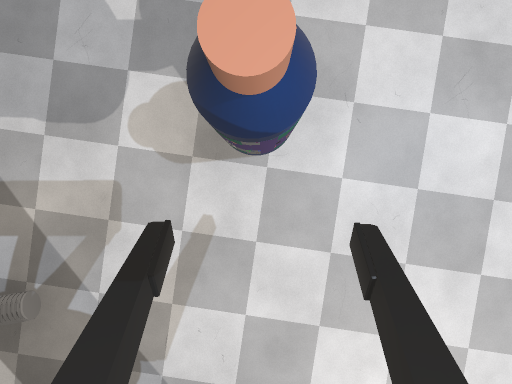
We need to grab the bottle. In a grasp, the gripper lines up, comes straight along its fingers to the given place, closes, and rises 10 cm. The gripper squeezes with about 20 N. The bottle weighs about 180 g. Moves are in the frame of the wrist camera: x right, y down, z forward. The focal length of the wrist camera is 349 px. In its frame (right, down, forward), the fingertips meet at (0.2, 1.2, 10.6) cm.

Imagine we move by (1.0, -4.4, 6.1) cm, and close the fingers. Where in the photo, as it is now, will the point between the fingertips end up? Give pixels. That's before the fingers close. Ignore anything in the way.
(279, 124)

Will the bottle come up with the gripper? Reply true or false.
false

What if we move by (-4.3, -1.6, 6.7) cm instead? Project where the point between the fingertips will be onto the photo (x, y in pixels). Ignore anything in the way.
(172, 183)

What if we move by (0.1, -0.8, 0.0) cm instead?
(264, 206)

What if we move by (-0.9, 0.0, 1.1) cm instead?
(235, 228)
